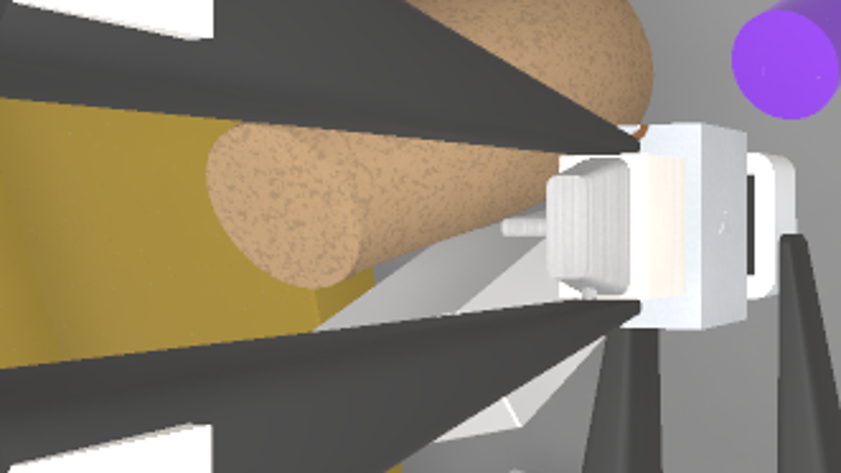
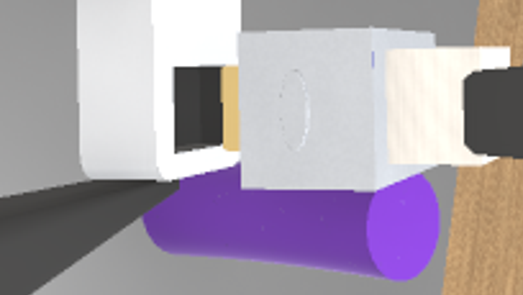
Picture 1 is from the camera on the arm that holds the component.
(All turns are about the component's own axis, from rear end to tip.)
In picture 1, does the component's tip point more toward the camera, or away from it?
Away
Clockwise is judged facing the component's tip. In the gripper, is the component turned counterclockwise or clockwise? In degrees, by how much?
0 deg
